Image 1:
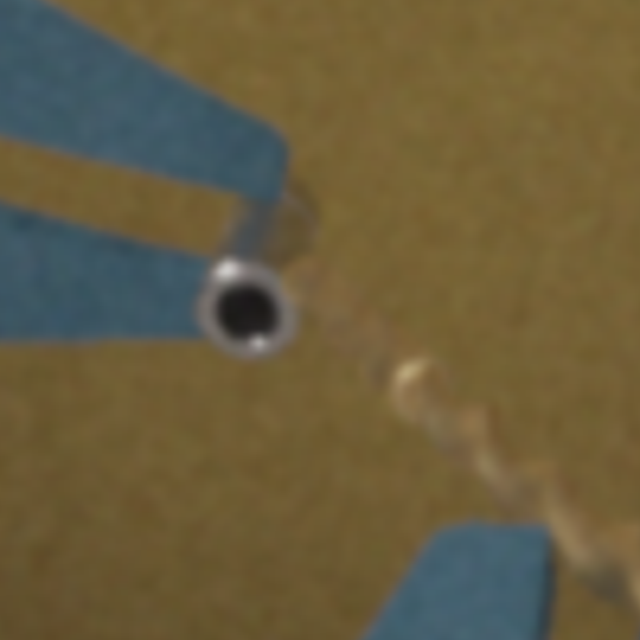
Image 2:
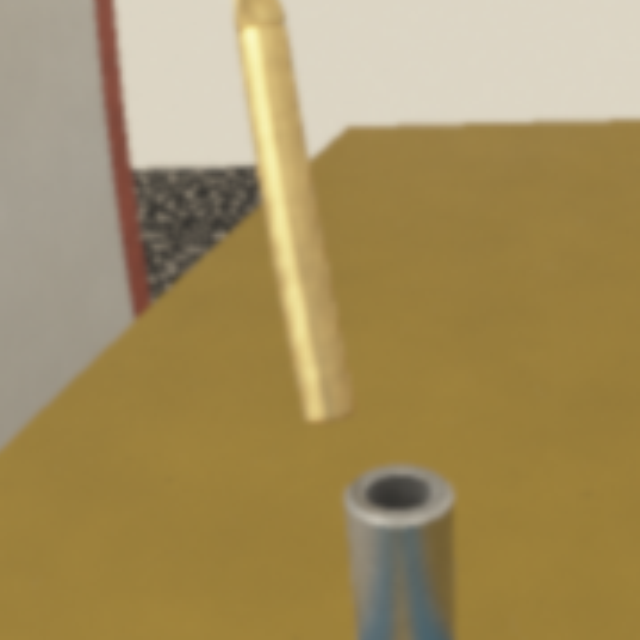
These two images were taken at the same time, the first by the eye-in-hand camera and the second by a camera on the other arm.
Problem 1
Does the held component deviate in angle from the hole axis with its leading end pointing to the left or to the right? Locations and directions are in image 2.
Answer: right

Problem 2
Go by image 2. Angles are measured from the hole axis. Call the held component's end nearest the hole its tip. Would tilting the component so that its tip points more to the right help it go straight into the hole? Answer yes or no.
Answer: no

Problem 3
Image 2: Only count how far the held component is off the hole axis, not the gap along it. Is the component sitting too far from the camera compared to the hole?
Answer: Yes

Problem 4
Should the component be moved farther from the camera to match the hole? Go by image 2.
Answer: No

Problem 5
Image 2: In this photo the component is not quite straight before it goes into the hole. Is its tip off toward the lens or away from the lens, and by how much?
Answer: Toward the lens, 18°

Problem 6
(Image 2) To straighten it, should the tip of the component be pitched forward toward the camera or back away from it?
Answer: The tip should be pitched back away from the camera.

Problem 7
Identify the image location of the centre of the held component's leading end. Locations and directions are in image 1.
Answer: (306, 281)

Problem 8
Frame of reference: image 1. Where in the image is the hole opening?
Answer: (246, 314)

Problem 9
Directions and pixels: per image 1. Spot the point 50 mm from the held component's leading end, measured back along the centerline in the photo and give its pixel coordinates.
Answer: (577, 524)

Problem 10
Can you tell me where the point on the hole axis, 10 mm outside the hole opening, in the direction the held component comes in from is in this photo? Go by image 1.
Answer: (230, 368)

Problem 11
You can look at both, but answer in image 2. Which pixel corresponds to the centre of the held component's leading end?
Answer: (331, 418)

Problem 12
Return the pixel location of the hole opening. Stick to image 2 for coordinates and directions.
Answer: (398, 490)

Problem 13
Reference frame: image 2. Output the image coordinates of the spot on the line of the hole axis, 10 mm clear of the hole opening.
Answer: (393, 360)

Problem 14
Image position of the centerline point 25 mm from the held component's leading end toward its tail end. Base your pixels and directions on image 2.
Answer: (268, 72)

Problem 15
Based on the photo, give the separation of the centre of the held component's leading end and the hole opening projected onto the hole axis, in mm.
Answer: 3.5 mm

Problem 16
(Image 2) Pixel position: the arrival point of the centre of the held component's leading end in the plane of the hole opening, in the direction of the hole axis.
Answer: (334, 460)

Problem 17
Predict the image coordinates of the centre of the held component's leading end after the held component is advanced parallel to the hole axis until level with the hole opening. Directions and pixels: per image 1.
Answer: (310, 263)

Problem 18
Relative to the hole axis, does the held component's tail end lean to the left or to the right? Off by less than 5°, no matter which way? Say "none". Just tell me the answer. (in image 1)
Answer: right

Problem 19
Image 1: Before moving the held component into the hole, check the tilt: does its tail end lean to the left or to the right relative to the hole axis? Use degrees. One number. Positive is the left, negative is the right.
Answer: -15
